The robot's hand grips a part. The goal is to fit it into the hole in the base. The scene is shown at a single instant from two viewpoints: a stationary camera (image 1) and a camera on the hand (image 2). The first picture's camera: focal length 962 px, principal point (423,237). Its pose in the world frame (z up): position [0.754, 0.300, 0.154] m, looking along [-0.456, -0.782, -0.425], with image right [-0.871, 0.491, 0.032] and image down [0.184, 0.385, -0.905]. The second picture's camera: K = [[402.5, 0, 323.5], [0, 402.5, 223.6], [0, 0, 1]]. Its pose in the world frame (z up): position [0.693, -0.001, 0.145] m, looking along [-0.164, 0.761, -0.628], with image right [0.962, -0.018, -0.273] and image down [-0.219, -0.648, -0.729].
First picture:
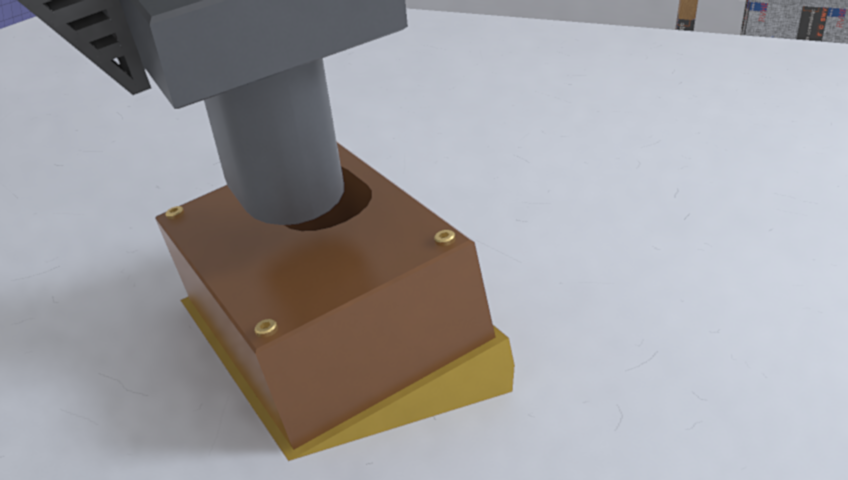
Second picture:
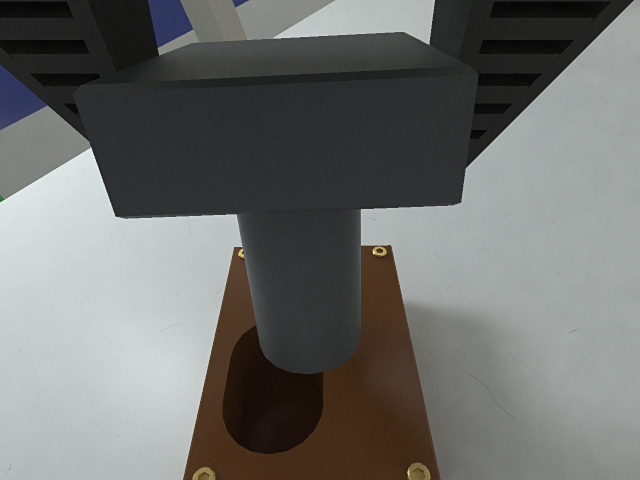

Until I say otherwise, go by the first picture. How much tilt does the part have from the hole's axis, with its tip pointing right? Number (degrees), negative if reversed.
-5
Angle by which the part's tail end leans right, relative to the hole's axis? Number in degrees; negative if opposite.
5
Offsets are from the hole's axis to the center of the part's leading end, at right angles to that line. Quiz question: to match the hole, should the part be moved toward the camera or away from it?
Away from it
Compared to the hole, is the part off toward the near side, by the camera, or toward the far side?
Toward the near side, 13 mm.
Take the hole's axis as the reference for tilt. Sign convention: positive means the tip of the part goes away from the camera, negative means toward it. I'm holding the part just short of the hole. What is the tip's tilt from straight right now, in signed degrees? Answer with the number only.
9
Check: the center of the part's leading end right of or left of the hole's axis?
Left
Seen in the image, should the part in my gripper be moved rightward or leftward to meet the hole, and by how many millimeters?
Rightward, 7 mm
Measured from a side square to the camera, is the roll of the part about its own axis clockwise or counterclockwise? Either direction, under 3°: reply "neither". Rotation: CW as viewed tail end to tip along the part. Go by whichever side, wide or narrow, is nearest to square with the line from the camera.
Counterclockwise
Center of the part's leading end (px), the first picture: (283,179)
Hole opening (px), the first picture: (316,195)
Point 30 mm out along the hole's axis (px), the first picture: (287,104)
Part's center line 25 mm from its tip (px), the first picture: (266,102)
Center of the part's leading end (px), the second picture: (311,315)
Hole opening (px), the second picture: (275,377)
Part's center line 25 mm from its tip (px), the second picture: (304,241)
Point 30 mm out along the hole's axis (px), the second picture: (265,313)
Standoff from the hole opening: 1.5 cm
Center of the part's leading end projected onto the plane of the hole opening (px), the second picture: (312,345)
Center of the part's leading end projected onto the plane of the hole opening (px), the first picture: (298,224)
